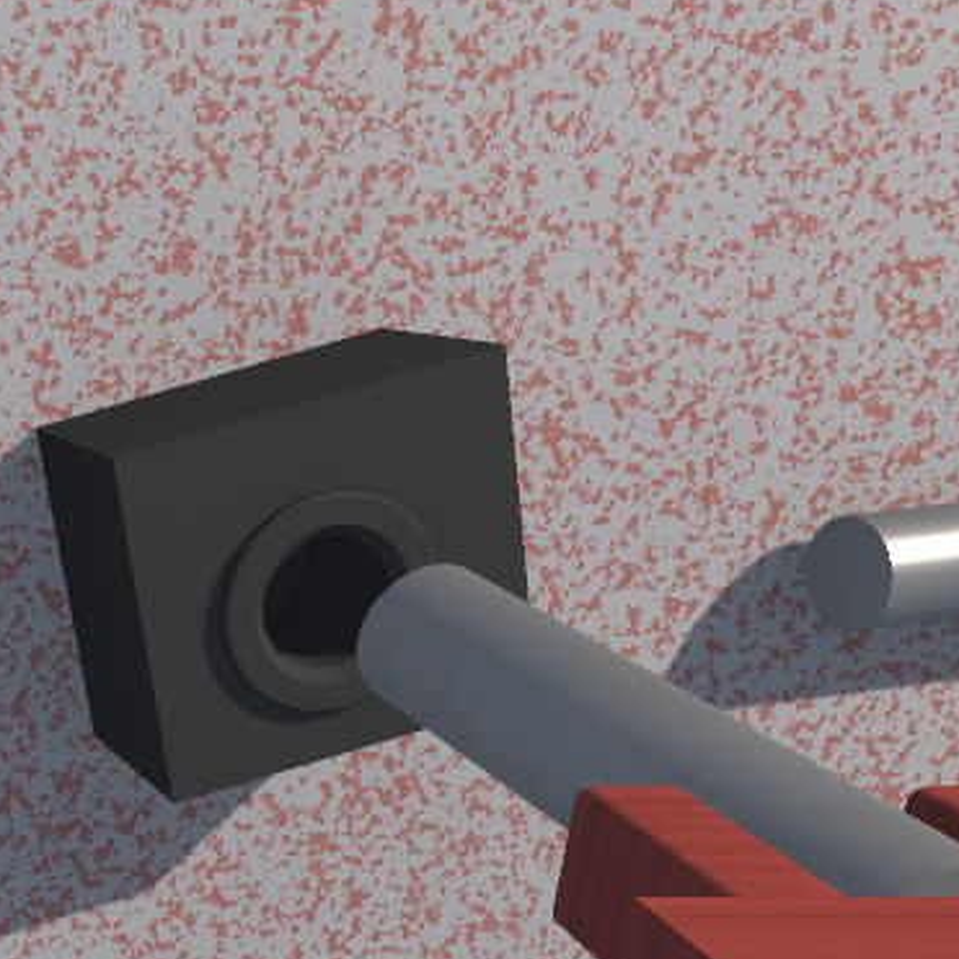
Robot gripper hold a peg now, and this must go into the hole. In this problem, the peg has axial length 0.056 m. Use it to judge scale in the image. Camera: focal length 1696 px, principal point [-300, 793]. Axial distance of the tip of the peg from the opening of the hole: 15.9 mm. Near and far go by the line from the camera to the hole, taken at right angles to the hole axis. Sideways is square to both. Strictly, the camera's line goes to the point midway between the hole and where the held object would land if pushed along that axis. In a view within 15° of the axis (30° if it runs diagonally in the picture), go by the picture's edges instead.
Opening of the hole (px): [333, 605]
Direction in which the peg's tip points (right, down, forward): [-0.20, -0.45, 0.87]
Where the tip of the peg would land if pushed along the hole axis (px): [341, 596]
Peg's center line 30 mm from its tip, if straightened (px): [634, 727]
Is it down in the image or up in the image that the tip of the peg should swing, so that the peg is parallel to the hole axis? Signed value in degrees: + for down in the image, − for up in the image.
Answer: +5
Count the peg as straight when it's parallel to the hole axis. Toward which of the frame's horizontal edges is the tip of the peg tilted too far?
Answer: Toward the top edge
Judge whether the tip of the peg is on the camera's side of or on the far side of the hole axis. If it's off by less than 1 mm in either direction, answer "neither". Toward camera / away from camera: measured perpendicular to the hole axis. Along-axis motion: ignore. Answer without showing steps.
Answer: neither
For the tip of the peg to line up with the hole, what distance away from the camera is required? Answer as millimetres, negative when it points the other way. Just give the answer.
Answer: -0.4
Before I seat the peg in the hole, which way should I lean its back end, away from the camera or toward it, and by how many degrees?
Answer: Toward the camera, by 8 degrees.
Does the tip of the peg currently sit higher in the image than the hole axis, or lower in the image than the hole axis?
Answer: Higher
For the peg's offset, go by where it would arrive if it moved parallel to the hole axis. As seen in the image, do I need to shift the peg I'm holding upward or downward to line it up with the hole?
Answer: downward
